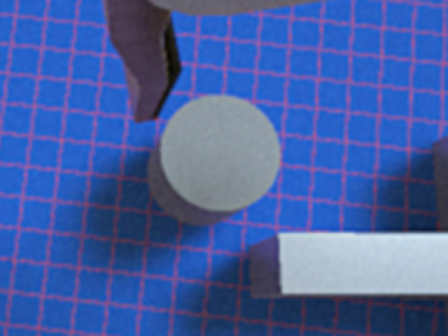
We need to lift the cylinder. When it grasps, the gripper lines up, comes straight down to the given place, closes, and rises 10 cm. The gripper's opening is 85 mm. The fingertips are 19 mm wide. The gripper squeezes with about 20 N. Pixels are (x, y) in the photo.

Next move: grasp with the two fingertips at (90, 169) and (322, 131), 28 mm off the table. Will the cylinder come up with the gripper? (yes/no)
yes
